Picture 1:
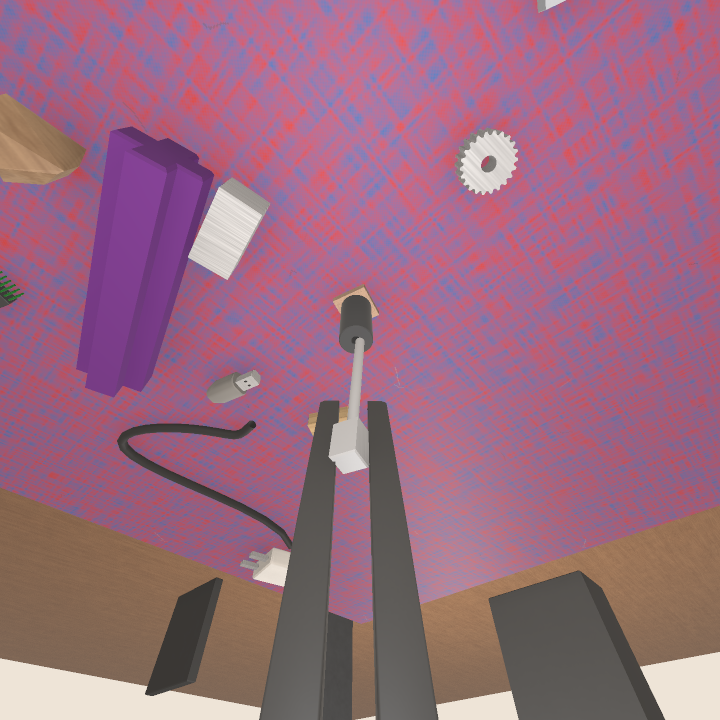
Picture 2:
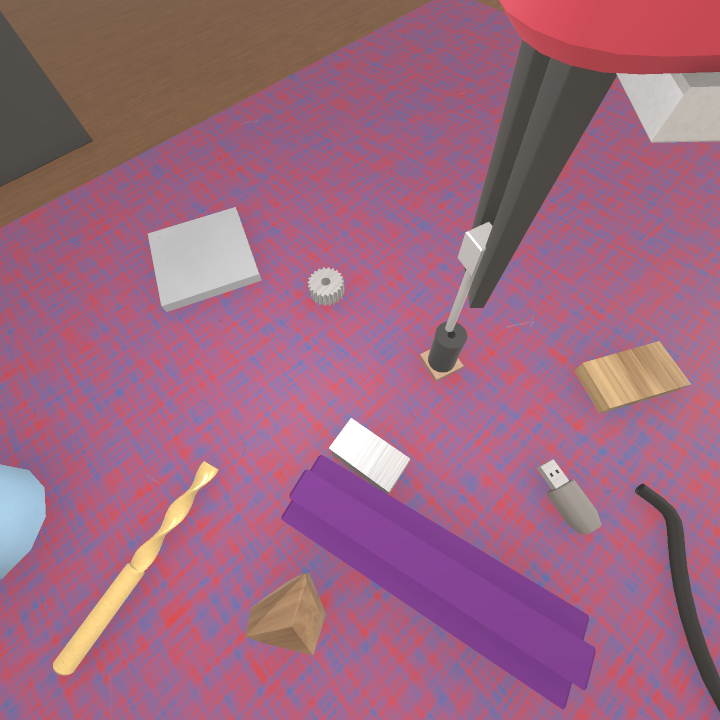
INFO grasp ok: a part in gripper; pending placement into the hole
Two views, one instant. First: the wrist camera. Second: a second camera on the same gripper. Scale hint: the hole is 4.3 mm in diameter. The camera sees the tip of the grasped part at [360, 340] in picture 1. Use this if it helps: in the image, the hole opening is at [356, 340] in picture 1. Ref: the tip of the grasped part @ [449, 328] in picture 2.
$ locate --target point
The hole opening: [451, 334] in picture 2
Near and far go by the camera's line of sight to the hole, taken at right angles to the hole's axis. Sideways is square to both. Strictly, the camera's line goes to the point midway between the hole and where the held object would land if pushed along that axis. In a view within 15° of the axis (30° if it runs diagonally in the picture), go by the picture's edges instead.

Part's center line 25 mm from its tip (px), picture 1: [356, 375]
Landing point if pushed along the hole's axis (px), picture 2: [448, 331]
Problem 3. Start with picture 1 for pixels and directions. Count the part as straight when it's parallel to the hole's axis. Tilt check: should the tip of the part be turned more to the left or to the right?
left
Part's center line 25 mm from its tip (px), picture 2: [459, 303]
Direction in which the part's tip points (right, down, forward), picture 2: [0.05, 0.38, 0.92]
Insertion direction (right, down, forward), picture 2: [0.04, 0.43, 0.90]
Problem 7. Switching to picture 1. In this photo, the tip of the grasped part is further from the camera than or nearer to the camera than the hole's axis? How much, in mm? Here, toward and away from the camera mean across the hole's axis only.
1.5 mm nearer
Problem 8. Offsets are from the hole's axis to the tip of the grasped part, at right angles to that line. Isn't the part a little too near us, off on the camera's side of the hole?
Yes
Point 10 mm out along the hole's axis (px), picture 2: [455, 324]
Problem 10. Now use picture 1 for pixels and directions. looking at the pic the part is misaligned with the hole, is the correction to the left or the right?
to the left
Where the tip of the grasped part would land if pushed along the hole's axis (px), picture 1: [360, 337]
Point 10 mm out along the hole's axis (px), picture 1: [355, 353]
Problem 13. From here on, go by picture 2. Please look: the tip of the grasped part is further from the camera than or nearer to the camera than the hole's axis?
Further
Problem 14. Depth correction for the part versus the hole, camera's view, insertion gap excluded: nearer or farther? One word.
nearer
